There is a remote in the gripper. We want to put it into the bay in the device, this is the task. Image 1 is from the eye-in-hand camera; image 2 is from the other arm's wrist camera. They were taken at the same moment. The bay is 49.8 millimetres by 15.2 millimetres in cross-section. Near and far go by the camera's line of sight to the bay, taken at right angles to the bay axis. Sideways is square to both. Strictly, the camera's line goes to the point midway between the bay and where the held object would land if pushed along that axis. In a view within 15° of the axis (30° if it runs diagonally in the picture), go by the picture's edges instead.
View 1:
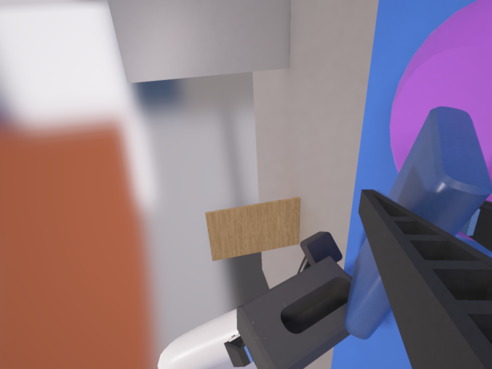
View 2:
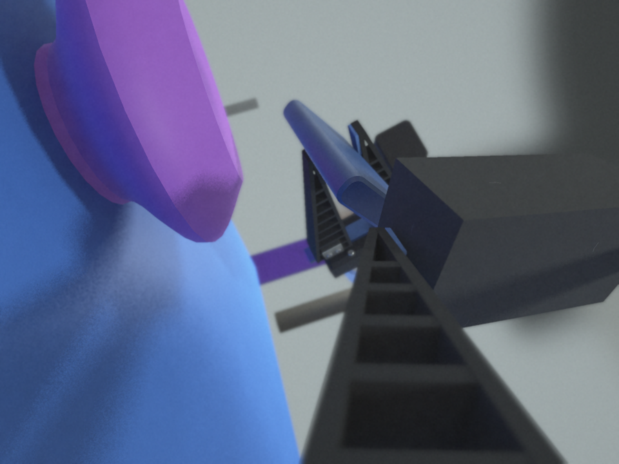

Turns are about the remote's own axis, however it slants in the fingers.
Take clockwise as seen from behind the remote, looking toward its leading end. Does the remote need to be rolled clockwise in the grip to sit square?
no
